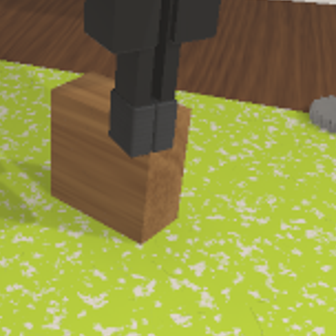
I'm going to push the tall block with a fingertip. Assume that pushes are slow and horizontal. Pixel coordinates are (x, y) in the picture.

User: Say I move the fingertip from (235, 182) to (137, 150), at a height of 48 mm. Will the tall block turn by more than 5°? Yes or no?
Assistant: Yes
